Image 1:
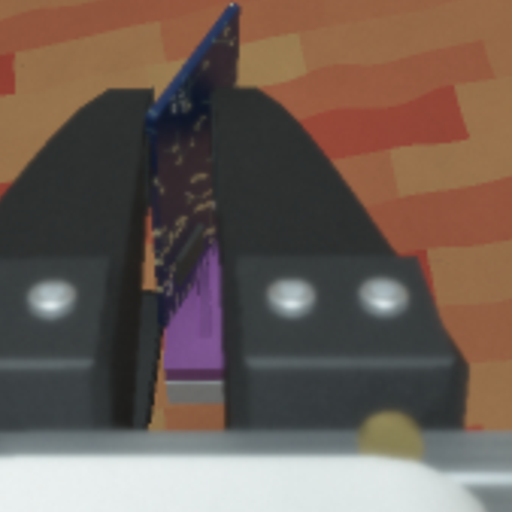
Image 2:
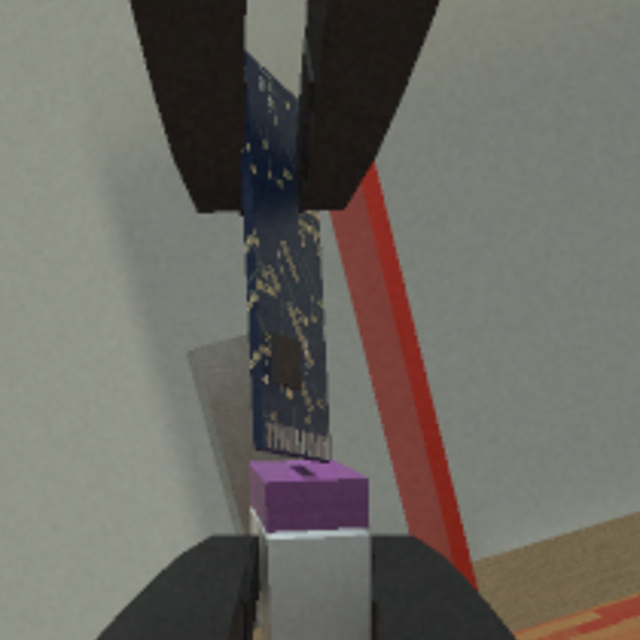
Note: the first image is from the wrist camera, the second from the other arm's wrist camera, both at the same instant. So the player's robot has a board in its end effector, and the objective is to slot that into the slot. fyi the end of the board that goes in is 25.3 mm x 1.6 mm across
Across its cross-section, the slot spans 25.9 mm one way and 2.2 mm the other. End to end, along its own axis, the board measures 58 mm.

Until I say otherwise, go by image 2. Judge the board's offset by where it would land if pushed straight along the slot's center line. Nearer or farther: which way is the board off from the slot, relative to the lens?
Nearer
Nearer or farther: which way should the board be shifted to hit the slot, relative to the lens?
Farther
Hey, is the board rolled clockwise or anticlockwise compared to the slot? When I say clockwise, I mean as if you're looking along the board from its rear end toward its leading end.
Clockwise
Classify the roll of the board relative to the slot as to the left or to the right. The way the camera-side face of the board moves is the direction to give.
Left
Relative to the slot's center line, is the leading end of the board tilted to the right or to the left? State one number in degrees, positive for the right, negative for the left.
+0.7
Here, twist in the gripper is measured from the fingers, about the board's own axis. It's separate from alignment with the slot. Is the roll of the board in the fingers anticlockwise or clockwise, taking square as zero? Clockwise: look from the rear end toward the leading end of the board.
Clockwise
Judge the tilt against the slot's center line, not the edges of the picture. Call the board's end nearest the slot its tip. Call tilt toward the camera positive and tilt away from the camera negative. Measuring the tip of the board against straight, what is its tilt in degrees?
+10.1°
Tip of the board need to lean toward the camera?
No
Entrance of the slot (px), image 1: (203, 266)
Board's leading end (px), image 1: (197, 273)
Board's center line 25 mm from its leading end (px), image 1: (196, 193)
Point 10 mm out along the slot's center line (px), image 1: (203, 245)
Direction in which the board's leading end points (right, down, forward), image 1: [0.03, 0.67, 0.74]
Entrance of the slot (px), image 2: (302, 469)
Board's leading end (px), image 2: (295, 456)
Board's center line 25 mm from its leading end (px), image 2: (287, 295)
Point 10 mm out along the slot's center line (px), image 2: (299, 404)
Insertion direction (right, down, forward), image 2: [0.03, 0.99, 0.13]
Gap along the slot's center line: 2.1 mm
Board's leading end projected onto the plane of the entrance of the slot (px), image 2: (295, 470)
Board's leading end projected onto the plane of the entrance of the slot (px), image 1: (197, 277)
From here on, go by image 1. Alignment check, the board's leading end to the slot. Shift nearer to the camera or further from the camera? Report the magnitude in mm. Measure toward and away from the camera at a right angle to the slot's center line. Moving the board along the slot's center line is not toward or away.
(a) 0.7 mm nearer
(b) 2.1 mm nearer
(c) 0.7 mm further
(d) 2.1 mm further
d
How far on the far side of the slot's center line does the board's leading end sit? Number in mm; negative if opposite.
-2.1
